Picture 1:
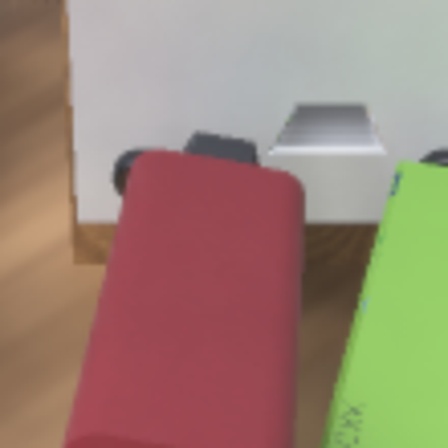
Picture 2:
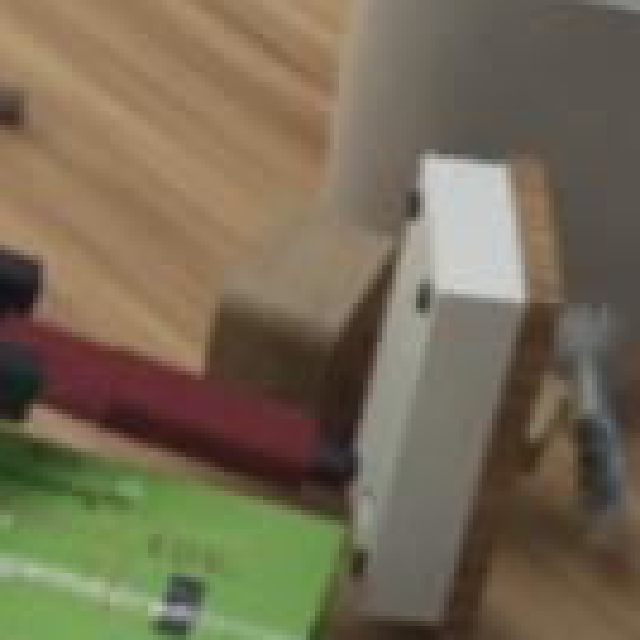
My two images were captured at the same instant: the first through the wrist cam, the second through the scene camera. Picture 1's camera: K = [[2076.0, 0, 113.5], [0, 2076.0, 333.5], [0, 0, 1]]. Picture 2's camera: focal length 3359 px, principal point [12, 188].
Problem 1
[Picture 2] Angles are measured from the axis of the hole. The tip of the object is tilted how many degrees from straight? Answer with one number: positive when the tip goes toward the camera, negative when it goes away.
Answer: -3.1°

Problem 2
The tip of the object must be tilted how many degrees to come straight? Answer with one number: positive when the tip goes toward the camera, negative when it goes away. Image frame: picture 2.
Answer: +3.1°

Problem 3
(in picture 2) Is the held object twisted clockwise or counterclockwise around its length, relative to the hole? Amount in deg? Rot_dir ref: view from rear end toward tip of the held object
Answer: 8.0 degrees clockwise

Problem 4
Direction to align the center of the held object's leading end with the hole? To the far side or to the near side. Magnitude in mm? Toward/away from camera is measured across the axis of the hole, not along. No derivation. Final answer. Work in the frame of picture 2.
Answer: 7 mm to the near side
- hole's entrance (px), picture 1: [329, 128]
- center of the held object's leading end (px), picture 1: [221, 155]
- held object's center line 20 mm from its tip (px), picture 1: [199, 303]
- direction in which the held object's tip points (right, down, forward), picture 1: [0.11, -0.58, 0.81]
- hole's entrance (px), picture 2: [366, 505]
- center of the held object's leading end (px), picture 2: [345, 469]
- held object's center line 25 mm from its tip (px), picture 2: [202, 419]
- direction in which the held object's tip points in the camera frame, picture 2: [0.94, 0.33, 0.07]
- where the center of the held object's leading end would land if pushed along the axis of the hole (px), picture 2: [363, 471]
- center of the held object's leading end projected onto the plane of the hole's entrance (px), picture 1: [220, 129]

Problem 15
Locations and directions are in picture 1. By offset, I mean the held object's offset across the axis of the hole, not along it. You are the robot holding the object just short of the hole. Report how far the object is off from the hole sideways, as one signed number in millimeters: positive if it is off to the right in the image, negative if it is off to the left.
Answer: -8 mm

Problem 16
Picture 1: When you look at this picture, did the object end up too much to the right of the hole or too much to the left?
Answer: left
